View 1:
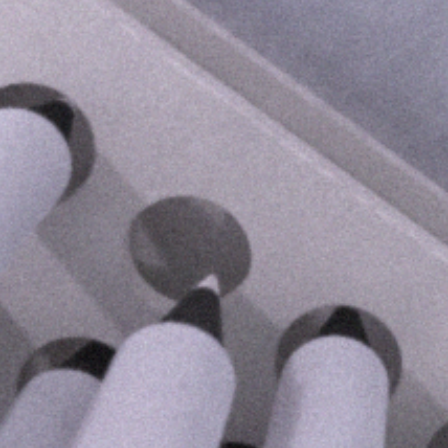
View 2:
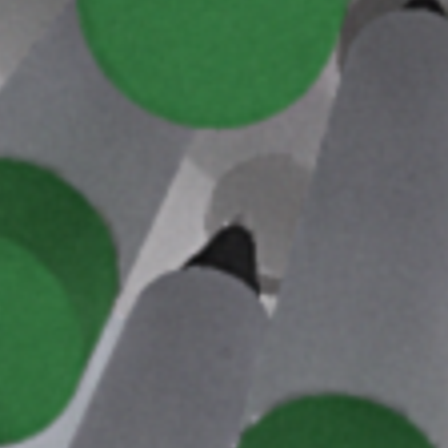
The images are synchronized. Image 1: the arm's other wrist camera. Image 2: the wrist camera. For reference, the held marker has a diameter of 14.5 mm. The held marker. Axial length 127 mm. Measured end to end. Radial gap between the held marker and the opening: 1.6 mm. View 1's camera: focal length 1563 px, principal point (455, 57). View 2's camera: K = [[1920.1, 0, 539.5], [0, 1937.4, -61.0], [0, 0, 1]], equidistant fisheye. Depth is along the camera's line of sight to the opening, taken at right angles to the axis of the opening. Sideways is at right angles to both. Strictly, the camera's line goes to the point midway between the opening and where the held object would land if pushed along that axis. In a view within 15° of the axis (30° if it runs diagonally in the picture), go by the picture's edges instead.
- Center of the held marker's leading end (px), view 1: (212, 279)
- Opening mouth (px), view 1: (186, 257)
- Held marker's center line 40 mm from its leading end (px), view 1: (158, 417)
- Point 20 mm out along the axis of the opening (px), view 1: (159, 314)
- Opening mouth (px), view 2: (281, 227)
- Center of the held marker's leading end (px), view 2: (245, 215)
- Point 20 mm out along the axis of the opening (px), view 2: (258, 303)
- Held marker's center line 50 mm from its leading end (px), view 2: (166, 429)
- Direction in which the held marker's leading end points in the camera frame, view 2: [0.00, -0.24, 0.97]
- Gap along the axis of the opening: 2.3 mm
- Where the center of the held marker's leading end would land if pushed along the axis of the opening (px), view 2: (247, 207)
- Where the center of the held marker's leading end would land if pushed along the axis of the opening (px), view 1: (214, 273)
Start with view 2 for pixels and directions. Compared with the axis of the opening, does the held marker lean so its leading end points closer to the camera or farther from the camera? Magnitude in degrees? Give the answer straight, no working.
Farther, 1°
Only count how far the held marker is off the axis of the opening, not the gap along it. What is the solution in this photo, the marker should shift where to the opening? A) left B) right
B
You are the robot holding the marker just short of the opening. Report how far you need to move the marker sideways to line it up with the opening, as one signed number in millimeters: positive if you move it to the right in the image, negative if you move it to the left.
+4.3 mm
